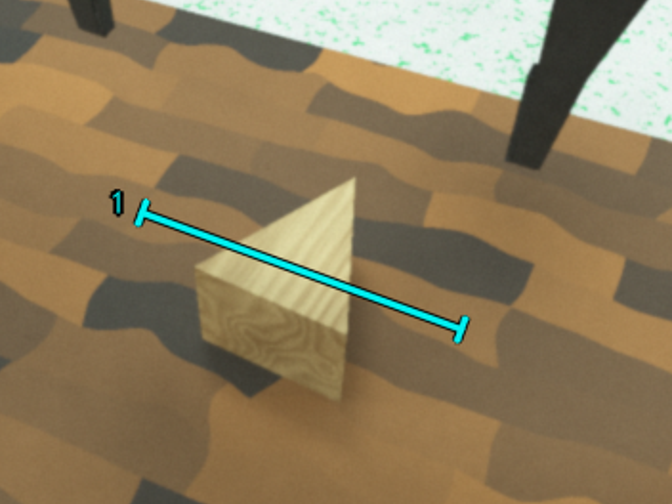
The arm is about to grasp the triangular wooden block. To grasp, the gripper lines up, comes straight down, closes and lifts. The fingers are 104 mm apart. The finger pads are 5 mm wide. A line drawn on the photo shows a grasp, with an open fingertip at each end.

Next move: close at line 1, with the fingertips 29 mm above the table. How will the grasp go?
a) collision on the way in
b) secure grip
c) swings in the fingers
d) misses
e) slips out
b
